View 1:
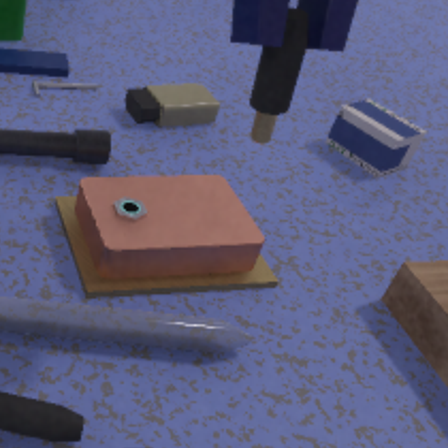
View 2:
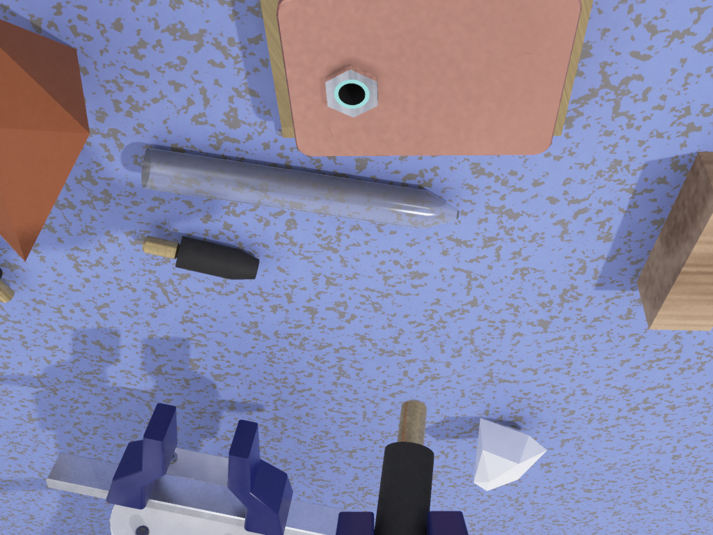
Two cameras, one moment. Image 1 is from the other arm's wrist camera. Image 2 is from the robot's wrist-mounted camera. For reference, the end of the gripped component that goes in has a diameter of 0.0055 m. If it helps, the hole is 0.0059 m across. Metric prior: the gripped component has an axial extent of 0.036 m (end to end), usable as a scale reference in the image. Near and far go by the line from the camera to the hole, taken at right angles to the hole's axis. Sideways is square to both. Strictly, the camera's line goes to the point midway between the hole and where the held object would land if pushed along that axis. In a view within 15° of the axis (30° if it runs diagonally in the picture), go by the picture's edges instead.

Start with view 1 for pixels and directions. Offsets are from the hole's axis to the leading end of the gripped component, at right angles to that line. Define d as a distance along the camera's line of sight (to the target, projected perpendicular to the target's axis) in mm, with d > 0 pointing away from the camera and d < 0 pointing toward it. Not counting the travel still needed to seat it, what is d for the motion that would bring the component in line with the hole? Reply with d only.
27.0
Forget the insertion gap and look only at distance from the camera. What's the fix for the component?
Move it away from the camera.
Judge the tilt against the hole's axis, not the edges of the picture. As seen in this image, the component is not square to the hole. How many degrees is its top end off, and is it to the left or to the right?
5 degrees, to the left
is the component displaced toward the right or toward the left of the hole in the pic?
toward the right
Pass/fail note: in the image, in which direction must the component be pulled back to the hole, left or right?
Left
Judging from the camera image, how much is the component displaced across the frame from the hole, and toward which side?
31.5 mm toward the right
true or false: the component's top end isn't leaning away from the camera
true
